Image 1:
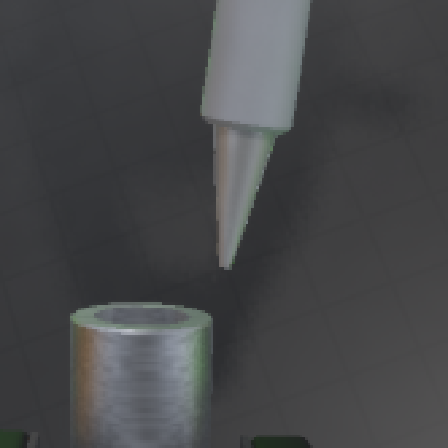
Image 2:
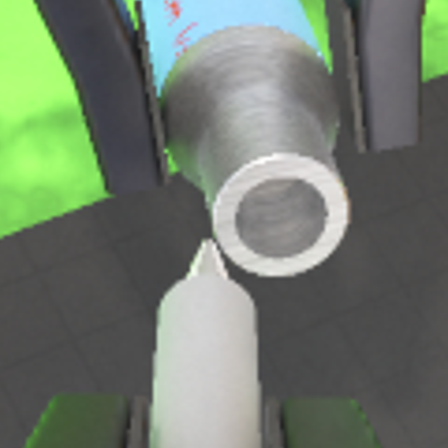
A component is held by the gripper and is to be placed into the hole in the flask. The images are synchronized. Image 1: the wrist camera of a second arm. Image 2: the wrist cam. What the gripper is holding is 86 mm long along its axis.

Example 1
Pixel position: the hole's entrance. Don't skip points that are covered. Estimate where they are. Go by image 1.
(142, 315)
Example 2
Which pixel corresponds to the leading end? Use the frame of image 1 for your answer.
(224, 266)
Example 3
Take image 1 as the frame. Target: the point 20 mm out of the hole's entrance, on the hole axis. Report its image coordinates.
(145, 181)
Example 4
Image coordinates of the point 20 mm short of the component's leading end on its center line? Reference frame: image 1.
(244, 130)
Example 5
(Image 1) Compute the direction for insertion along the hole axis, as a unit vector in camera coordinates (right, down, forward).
[-0.03, 0.98, 0.22]
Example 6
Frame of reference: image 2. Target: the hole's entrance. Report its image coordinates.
(281, 218)
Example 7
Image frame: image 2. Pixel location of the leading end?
(208, 245)
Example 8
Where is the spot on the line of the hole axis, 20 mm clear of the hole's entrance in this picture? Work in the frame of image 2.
(301, 285)
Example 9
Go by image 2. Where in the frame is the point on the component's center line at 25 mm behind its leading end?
(207, 330)
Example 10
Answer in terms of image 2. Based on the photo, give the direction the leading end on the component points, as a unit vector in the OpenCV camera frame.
[-0.02, -0.47, 0.88]
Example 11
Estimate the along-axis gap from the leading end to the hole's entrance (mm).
8
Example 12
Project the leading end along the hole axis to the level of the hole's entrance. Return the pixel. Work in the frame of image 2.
(203, 219)
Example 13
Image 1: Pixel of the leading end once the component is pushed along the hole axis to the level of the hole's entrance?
(222, 320)
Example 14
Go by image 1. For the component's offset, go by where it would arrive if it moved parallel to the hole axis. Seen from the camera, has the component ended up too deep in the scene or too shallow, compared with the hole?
Too shallow
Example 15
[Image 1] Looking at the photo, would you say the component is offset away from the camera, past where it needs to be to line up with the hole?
No
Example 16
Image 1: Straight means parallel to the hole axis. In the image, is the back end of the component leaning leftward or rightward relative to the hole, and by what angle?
Rightward, 6°
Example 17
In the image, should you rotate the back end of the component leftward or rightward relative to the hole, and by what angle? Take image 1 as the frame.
Leftward, 6°
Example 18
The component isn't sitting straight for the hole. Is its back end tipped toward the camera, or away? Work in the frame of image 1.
Toward
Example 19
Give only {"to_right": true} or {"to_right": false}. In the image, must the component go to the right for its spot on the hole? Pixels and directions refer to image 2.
{"to_right": true}
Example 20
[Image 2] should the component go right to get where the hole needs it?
yes
